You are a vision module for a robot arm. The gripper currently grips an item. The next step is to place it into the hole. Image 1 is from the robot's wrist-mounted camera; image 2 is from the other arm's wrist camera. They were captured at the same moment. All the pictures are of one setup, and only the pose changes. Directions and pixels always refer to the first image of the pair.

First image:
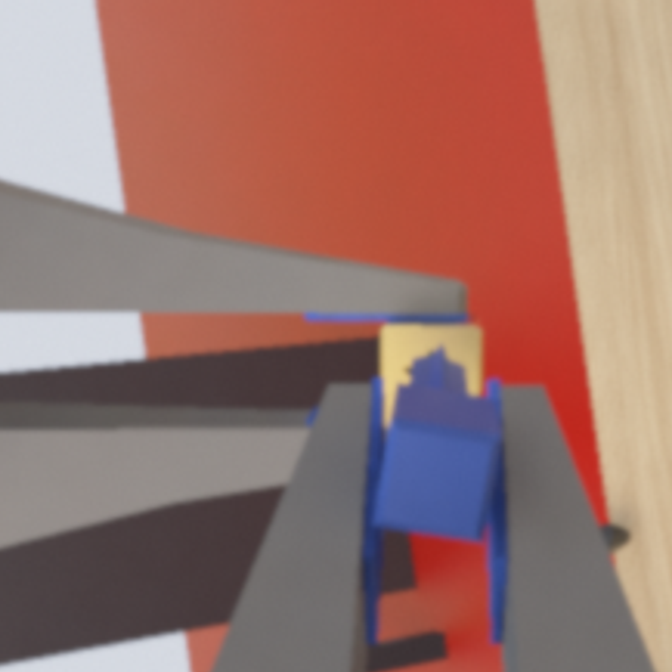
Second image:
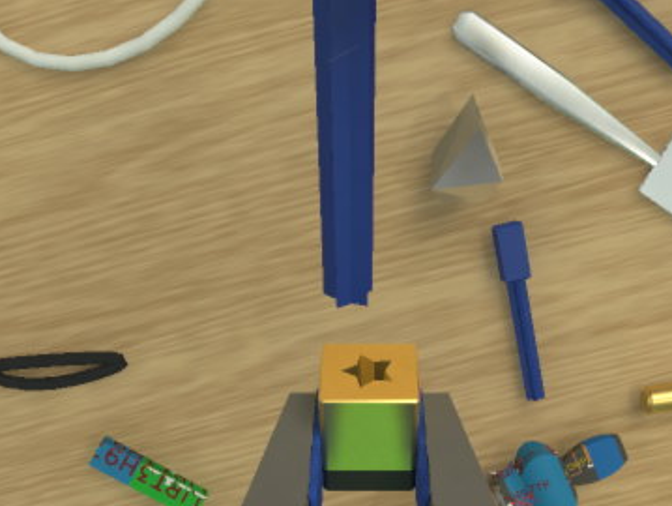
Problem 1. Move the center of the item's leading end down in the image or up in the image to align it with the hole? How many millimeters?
Down, 3.7 mm
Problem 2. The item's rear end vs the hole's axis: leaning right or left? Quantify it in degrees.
0°
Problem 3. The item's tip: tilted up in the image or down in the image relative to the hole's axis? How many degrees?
0°
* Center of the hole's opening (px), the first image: (430, 377)
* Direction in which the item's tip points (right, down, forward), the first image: [-0.02, -0.21, 0.98]

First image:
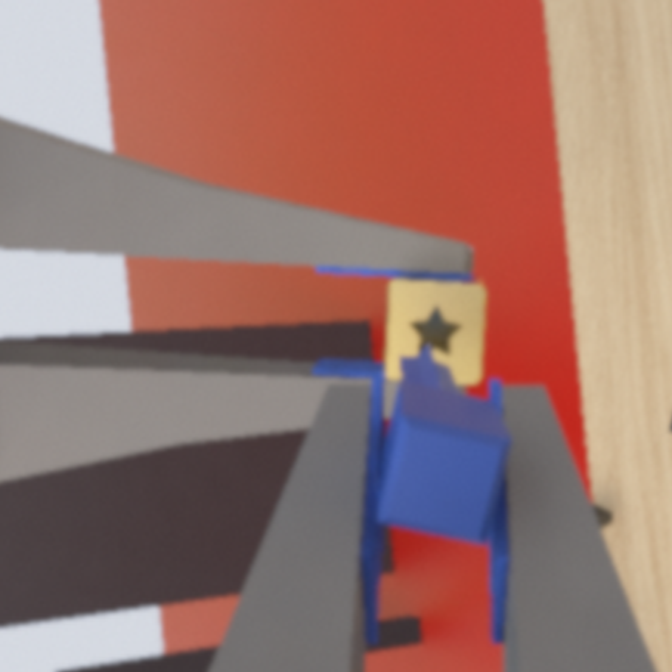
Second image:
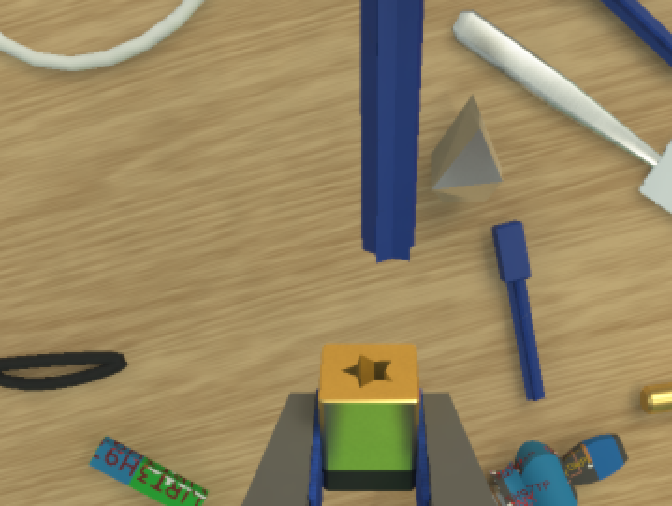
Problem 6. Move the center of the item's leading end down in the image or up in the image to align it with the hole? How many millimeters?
Up, 3.4 mm
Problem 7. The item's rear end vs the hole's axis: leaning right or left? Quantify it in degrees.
Right, 2°
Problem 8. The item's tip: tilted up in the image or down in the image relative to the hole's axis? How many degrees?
0°
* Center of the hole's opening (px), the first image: (435, 332)
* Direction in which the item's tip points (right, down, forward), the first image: [-0.05, -0.21, 0.98]

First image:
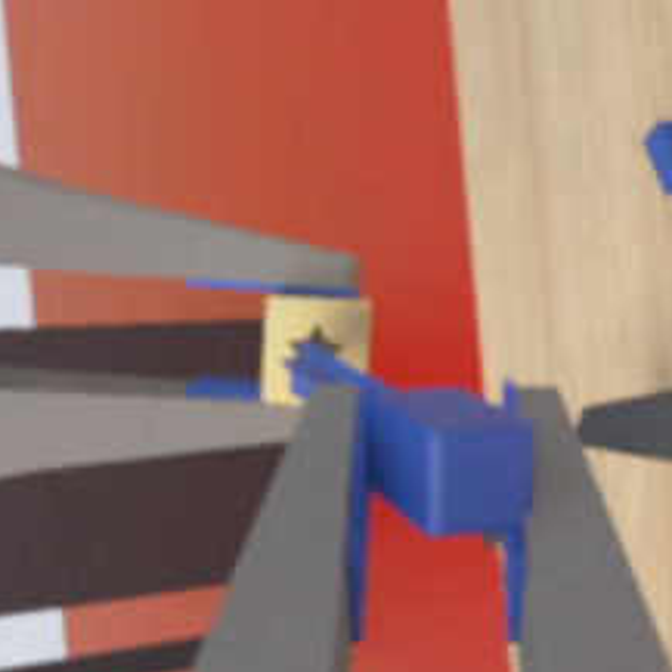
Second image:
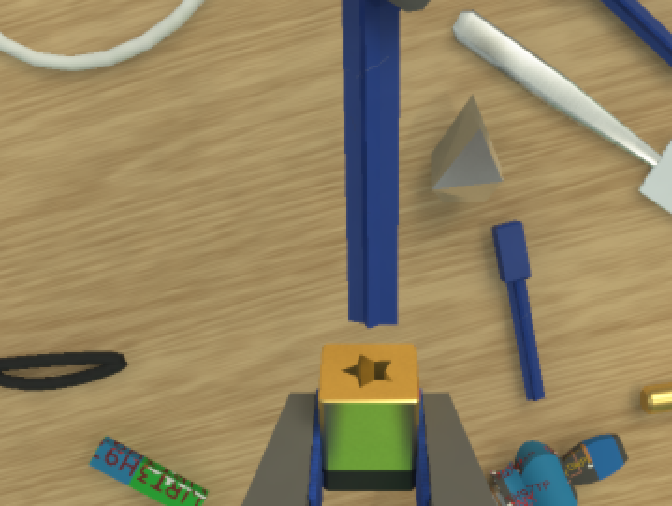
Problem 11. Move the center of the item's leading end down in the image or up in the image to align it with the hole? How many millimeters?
Up, 0.9 mm
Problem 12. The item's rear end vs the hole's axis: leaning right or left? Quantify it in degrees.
Right, 15°
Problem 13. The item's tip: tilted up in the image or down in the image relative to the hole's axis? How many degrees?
Up, 1°
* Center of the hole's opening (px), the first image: (315, 353)
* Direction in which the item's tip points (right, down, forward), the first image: [-0.34, -0.21, 0.92]

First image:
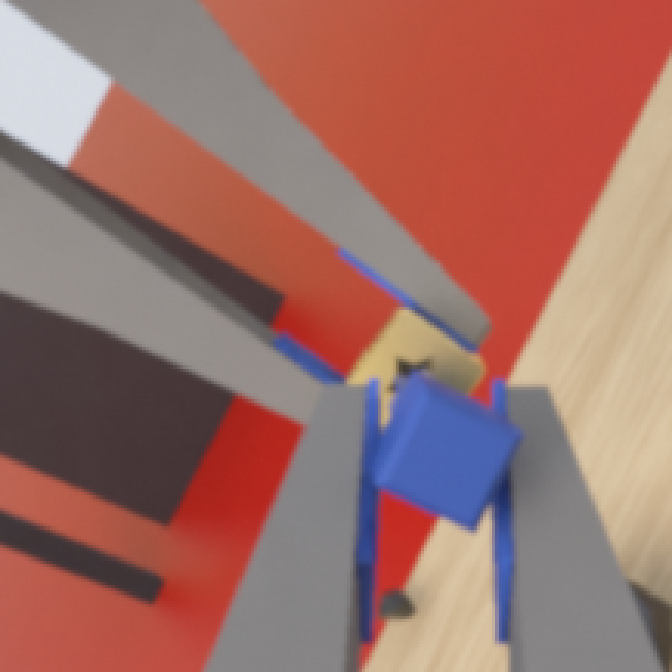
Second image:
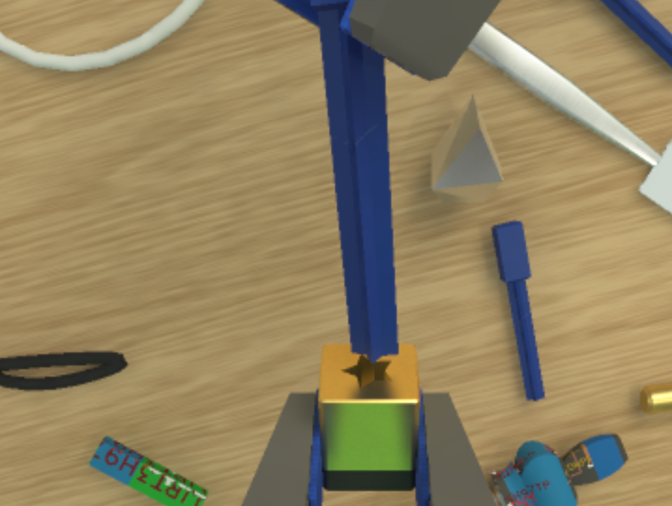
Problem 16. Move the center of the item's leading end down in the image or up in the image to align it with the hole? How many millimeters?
Up, 1.4 mm
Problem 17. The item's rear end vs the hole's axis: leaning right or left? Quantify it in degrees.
Right, 3°
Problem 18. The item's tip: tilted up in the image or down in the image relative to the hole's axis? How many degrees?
Down, 3°
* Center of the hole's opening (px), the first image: (414, 381)
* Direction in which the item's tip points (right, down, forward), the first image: [-0.08, -0.14, 0.99]

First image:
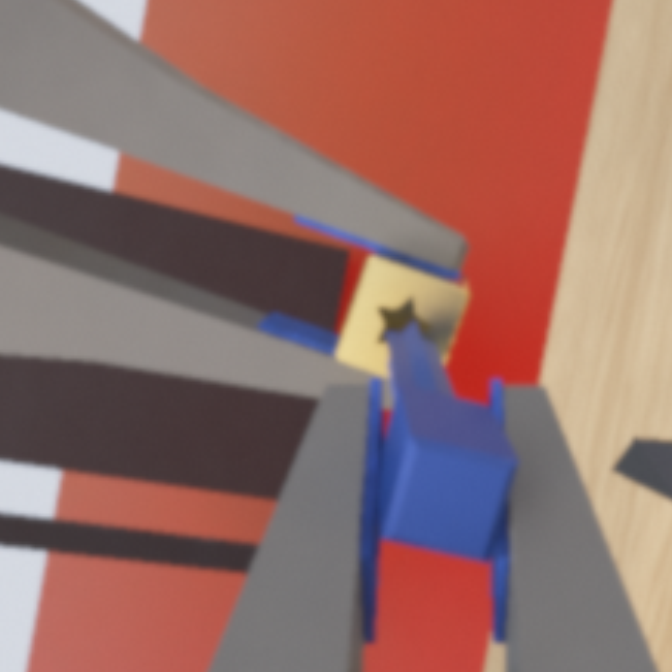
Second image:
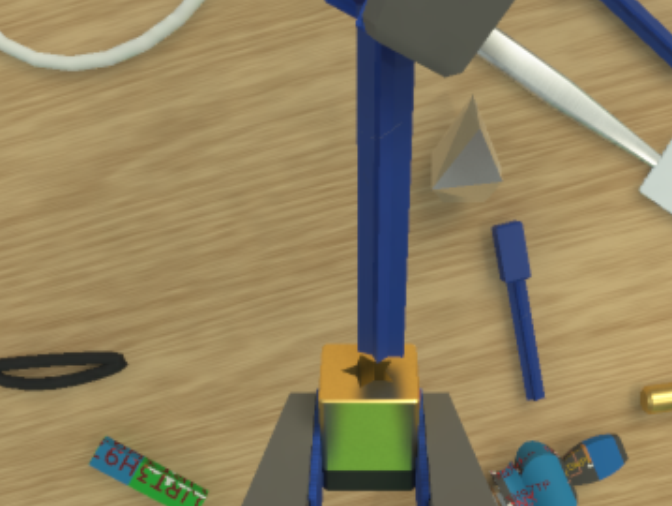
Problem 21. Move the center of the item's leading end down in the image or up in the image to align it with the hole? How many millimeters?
Up, 3.2 mm
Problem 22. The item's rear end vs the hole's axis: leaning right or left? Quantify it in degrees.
Right, 5°
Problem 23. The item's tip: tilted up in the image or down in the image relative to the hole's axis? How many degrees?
Up, 2°
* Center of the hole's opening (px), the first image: (401, 325)
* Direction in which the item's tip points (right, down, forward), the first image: [-0.09, -0.28, 0.96]

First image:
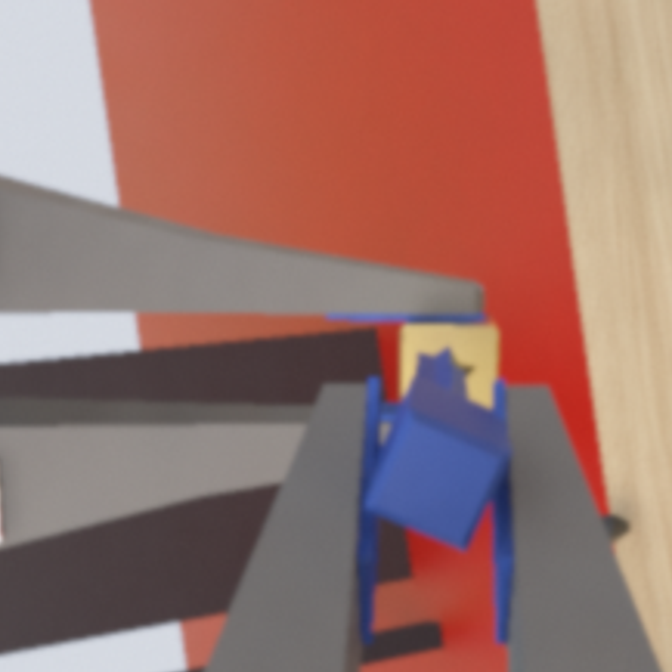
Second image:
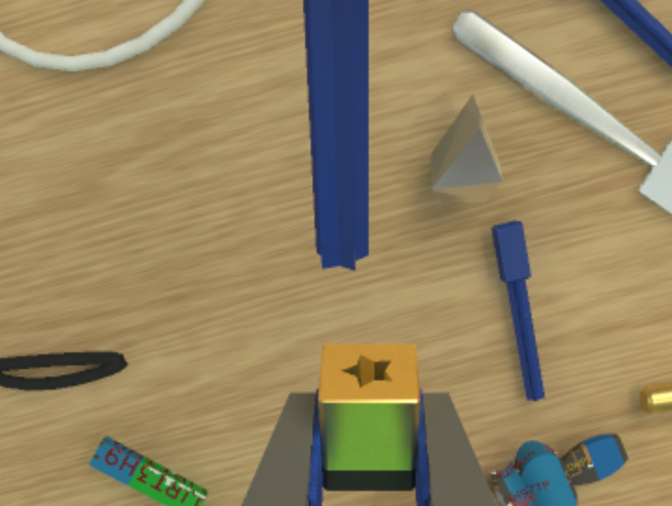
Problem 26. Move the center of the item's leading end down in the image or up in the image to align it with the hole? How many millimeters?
Down, 4.9 mm
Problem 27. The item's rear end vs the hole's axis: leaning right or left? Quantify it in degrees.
0°
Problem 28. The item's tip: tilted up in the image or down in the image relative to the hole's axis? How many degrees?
0°
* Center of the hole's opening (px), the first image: (449, 375)
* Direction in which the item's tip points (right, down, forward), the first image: [-0.02, -0.21, 0.98]
